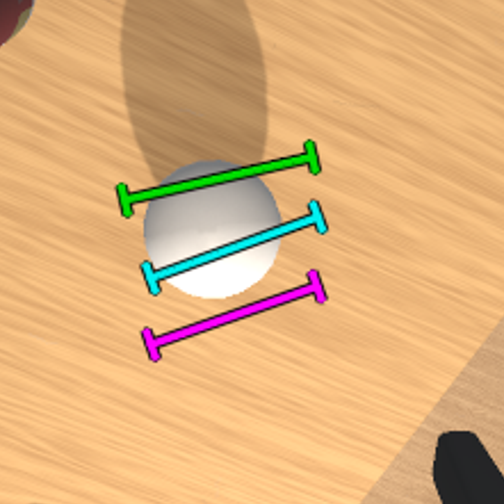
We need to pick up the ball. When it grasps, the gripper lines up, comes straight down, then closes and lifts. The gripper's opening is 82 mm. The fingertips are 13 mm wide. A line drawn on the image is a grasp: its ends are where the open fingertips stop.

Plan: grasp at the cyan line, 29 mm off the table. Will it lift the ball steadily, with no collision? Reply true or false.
true
